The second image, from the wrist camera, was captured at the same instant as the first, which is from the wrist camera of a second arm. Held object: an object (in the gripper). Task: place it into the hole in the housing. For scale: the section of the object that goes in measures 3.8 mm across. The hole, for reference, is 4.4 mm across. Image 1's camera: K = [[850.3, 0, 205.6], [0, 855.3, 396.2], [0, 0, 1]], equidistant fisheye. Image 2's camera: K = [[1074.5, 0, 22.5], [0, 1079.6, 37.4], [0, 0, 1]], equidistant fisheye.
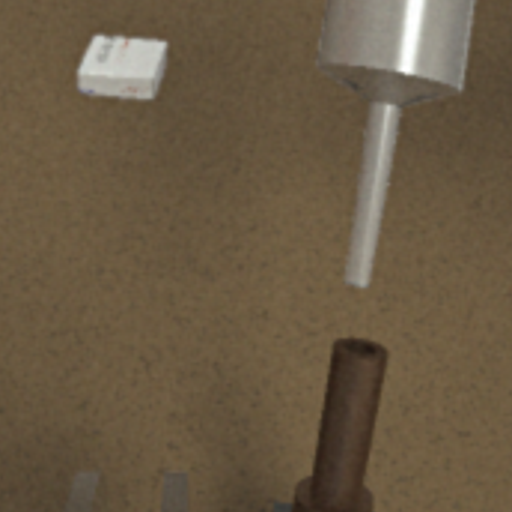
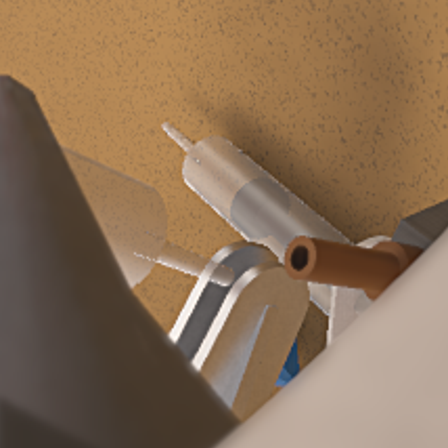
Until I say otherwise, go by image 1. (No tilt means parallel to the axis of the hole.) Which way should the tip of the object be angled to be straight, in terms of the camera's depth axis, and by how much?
Away from the camera, 10.6°
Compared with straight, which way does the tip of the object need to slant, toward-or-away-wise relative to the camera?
Away from the camera
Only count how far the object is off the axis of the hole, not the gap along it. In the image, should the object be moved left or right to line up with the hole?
Right
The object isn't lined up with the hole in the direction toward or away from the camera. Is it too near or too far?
Too near
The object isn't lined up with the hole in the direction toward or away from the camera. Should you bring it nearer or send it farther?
Farther
